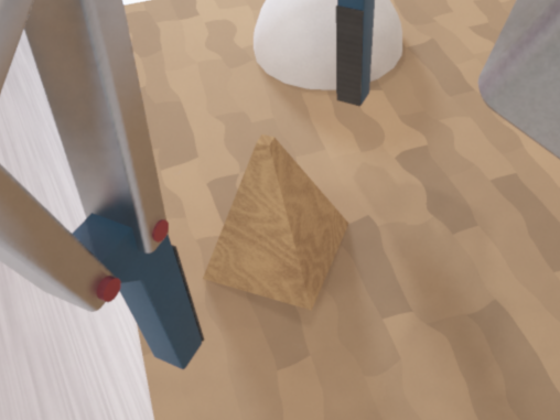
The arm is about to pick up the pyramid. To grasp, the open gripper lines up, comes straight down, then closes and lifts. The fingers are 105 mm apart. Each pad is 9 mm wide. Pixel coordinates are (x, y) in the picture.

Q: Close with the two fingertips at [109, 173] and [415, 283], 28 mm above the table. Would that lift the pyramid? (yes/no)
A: no
